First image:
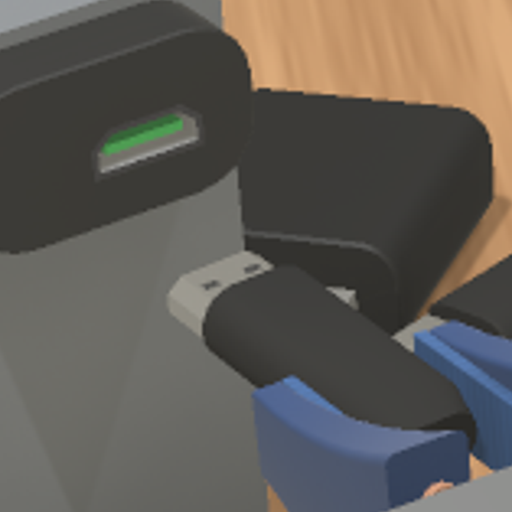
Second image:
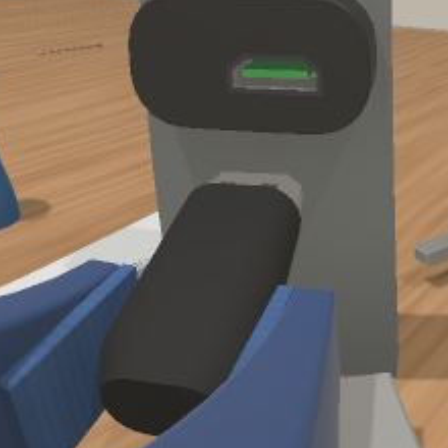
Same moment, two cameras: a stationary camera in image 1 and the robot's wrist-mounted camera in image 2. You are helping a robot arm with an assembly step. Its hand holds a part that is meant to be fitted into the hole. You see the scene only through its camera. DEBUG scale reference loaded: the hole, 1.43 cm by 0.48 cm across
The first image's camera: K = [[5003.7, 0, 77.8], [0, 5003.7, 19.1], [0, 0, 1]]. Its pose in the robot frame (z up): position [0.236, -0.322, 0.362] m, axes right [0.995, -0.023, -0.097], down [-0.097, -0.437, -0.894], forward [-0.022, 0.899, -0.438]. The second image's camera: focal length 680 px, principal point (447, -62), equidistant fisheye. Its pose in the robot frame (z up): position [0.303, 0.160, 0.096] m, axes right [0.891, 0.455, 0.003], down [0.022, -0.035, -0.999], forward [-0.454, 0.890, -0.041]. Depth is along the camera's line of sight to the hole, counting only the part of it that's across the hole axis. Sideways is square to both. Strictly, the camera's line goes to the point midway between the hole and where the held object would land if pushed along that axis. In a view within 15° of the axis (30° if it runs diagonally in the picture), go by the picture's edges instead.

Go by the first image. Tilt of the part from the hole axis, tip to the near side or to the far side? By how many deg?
Near side, 5.2°
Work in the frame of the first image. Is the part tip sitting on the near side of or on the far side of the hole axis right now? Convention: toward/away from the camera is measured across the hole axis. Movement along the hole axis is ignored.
Far side
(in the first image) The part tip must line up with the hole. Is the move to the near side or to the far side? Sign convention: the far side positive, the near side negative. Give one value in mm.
-10.3
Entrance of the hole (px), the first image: (147, 139)
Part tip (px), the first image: (213, 277)
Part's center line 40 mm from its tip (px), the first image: (399, 420)
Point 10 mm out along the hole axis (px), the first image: (187, 168)
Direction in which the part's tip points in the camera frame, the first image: [-0.54, -0.39, 0.75]
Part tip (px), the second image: (255, 185)
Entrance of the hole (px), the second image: (273, 75)
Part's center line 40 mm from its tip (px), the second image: (182, 361)
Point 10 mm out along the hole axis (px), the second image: (258, 90)
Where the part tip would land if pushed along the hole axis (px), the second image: (277, 153)
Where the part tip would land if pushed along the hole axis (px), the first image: (156, 234)
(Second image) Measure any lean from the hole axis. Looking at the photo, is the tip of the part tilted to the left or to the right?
To the left.
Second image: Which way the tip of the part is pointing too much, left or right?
It points too much to the left.
